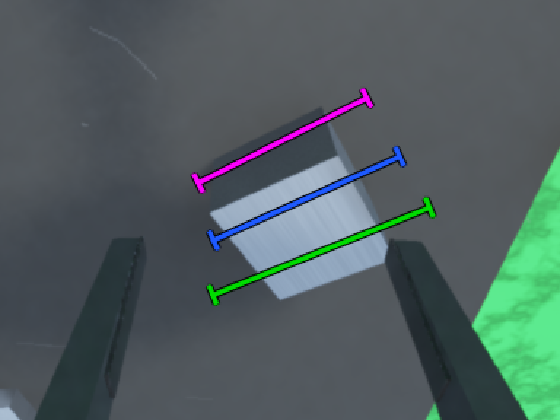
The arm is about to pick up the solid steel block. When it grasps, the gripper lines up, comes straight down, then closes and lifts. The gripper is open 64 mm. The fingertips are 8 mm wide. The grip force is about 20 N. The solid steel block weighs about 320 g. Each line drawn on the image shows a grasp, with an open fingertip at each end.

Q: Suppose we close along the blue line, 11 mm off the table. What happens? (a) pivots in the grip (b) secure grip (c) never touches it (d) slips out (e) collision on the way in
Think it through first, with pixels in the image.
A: Open fingertips: (213, 240) and (399, 156)
Way in: clear.
The fingers overlap it by 15 mm from their tips.
Width at the pads: 36 mm
Once gripped, the pads press on it head-on.
Weight: about 320 g
Center of mass: (300, 206), 0 mm horizontally from the middle of where it's gripped
The pads can hold that.
Answer: b
